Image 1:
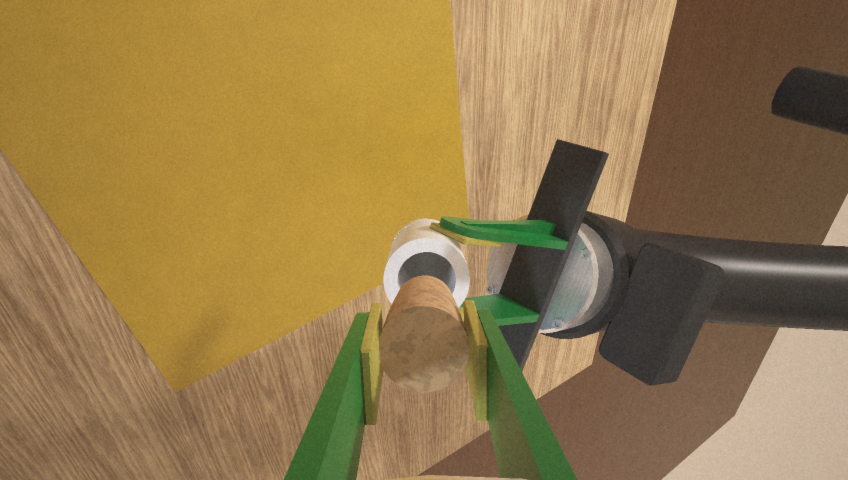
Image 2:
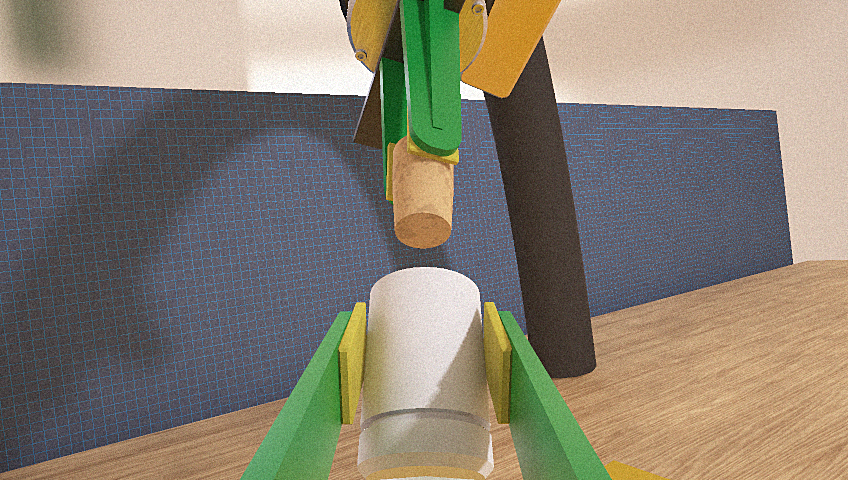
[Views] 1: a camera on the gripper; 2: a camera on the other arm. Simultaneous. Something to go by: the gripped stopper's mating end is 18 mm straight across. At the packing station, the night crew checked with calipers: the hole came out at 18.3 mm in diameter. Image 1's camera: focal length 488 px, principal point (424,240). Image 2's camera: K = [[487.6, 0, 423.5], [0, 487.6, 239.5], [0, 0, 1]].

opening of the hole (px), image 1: (426,280)
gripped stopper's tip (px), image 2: (422,231)
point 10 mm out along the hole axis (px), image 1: (427,289)
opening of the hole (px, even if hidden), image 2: (424,297)
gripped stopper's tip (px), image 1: (424,303)
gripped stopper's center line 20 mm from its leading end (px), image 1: (424,331)
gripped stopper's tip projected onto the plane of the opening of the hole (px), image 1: (424,281)
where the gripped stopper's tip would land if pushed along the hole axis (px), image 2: (423,299)
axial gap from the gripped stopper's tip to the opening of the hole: 21.5 mm

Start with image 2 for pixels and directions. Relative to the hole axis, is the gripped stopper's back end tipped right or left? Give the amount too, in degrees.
0°
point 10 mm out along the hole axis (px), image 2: (424,264)

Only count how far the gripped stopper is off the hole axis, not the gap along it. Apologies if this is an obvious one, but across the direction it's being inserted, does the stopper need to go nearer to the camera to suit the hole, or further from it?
nearer

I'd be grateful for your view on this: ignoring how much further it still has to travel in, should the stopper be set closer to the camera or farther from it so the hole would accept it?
closer

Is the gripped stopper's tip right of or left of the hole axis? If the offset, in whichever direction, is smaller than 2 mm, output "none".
none
